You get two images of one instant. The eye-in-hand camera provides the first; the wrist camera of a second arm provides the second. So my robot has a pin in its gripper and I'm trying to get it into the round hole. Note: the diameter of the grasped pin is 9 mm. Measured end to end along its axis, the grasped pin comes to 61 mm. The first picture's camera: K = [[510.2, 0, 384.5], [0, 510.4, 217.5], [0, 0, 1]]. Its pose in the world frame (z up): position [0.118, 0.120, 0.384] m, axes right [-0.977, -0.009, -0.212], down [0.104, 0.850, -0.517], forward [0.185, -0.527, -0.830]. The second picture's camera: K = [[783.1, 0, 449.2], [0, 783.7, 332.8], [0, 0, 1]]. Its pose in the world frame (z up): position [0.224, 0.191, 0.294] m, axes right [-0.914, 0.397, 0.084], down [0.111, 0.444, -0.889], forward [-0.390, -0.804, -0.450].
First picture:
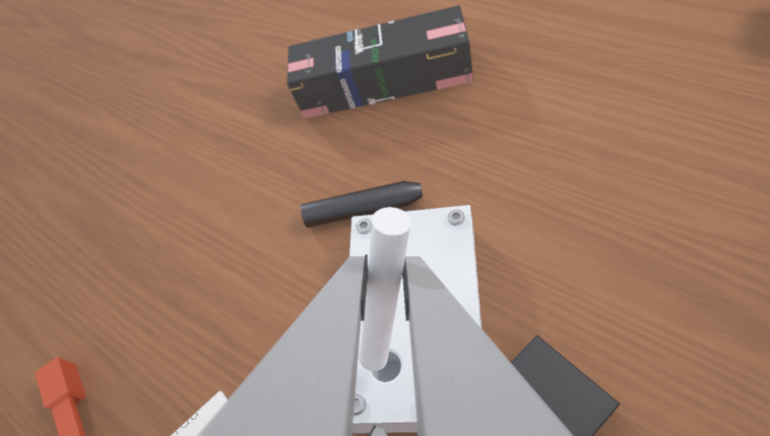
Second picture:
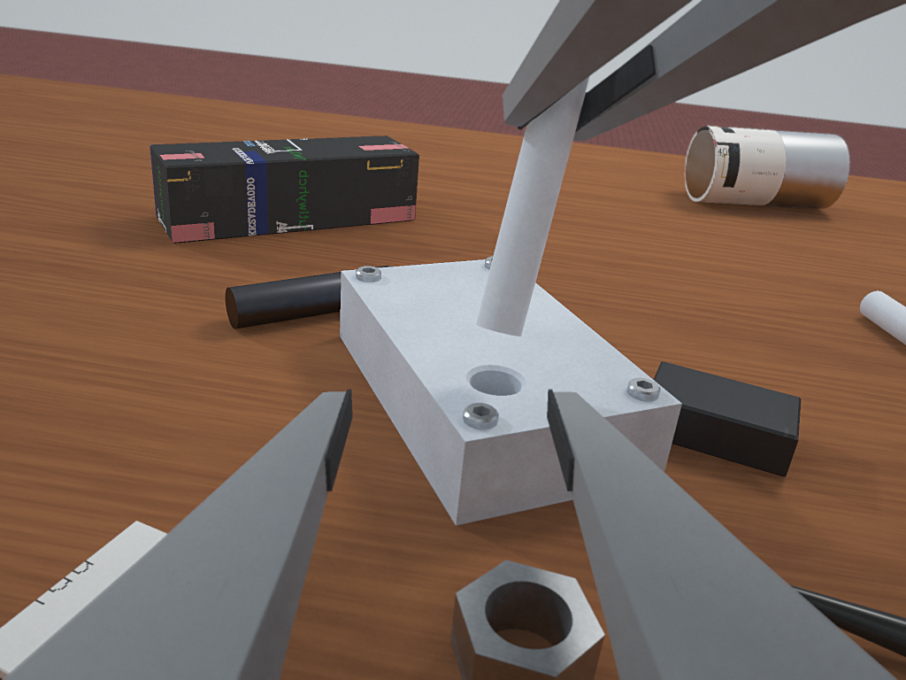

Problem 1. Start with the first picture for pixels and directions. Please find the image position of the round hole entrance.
[385, 365]
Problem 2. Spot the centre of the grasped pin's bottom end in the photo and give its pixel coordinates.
[373, 358]
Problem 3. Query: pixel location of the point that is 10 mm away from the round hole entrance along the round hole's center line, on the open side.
[378, 357]
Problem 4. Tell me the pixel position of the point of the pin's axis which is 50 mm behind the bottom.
[387, 252]
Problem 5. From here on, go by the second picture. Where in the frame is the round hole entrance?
[496, 379]
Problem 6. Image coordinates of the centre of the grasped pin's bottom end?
[498, 330]
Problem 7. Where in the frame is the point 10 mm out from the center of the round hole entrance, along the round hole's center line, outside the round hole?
[501, 335]
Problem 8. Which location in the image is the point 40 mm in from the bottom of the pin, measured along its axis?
[552, 123]
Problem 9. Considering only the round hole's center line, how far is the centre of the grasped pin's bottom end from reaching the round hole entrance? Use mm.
12 mm
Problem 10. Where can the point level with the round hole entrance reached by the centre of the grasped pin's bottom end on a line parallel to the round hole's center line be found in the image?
[491, 382]
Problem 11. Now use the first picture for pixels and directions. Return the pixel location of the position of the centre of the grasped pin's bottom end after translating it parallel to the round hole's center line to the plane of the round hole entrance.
[381, 368]
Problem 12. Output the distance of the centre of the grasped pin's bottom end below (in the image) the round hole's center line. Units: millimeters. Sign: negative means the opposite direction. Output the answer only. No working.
1
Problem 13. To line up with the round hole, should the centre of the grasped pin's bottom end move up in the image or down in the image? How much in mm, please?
Up, 1 mm
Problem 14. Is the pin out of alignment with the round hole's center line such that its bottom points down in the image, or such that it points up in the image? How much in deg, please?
Down, 14°
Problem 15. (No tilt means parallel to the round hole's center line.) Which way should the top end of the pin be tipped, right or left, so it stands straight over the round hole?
It should be tipped left.
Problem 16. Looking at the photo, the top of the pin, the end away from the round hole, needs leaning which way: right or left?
left
